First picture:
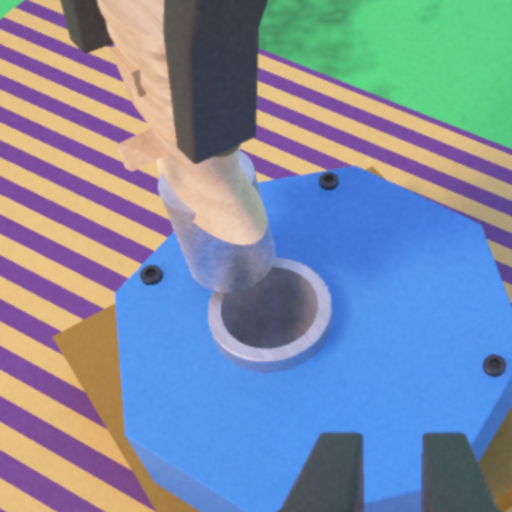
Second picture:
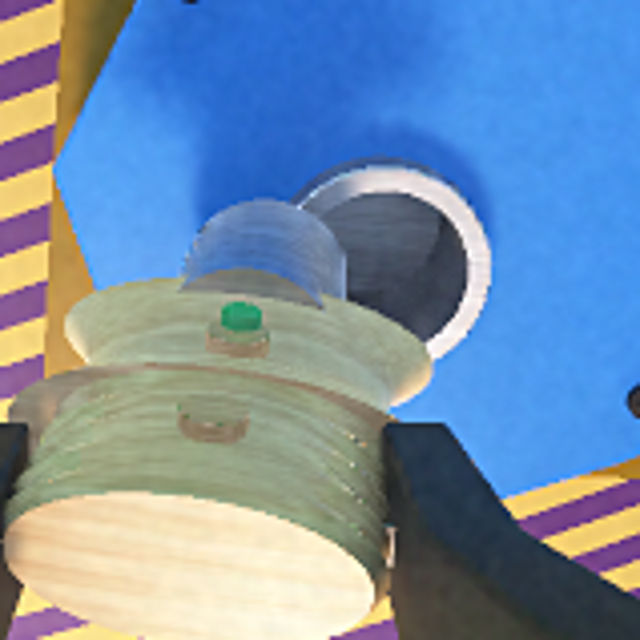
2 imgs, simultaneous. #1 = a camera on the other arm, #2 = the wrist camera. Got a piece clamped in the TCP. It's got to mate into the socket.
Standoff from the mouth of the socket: 2.2 mm
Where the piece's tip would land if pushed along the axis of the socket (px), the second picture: (266, 270)
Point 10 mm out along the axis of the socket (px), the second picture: (391, 301)
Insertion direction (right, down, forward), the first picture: [-0.02, 0.55, 0.84]
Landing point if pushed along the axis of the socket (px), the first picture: (234, 265)
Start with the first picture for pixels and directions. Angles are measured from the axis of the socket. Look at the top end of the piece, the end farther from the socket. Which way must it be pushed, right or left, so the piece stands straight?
Right
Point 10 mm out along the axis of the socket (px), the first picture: (264, 284)
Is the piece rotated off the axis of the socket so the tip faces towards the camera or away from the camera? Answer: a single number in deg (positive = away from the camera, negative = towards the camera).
-6
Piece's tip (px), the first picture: (233, 260)
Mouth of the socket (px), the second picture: (382, 275)
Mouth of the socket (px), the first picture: (269, 306)
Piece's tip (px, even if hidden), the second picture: (266, 275)
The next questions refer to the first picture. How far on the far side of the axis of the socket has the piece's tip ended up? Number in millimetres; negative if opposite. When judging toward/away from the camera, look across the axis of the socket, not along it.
14.7
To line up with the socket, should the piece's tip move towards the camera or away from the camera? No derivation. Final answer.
Towards
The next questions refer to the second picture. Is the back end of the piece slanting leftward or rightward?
It slants leftward.
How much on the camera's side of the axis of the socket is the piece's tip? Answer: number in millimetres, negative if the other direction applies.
4.3
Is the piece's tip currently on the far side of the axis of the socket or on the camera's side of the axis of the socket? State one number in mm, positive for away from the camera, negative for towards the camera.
-4.3
